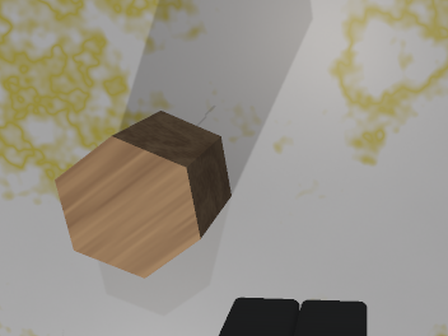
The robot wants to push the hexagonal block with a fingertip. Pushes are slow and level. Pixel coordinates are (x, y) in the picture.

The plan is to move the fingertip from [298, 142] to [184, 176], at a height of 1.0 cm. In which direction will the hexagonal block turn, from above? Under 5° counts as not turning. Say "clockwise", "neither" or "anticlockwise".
neither
